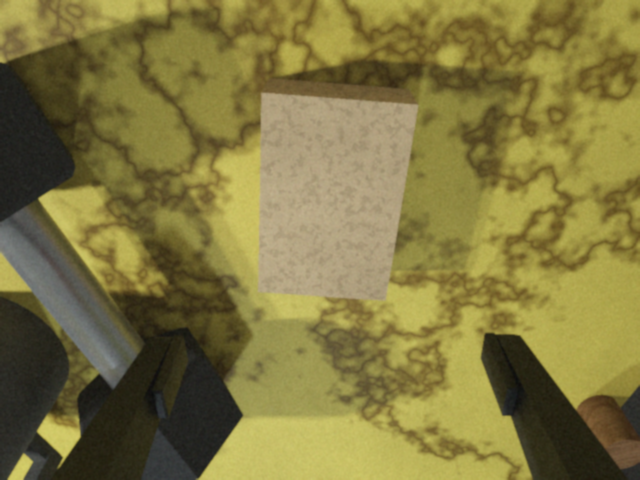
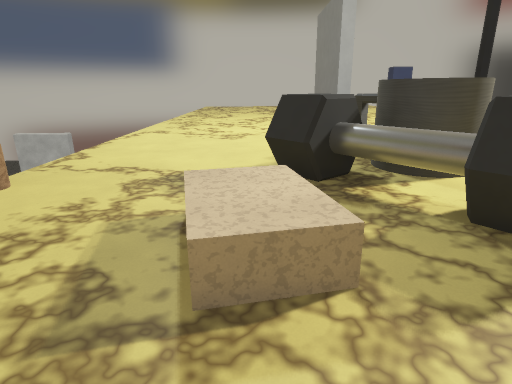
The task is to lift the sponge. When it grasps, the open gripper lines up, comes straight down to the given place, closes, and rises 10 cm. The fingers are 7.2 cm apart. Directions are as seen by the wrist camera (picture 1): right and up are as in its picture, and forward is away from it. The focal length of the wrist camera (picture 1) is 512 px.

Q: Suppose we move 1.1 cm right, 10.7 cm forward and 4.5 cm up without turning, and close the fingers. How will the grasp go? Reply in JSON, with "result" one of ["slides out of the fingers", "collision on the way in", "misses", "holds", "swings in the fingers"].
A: {"result": "collision on the way in"}

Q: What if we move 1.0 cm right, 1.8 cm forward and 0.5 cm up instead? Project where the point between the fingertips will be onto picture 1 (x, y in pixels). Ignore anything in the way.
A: (368, 316)

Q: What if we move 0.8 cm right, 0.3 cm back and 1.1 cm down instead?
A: (369, 396)

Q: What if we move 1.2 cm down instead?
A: (333, 394)

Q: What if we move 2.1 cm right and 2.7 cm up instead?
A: (419, 236)
